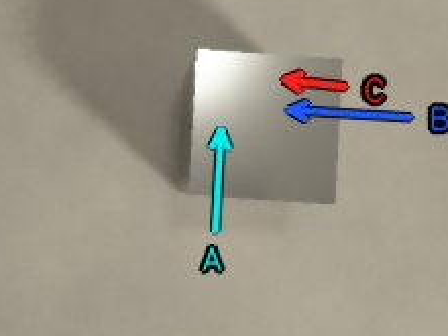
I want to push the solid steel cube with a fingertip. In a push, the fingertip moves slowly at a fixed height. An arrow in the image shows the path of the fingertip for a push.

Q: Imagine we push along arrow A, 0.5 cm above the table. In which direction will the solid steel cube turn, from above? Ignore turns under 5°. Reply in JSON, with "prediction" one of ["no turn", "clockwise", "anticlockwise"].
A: {"prediction": "clockwise"}

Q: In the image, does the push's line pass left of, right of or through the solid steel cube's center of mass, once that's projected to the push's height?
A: Left of it

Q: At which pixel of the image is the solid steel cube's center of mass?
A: (250, 133)

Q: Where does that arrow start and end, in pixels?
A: From (215, 230) to (221, 130)
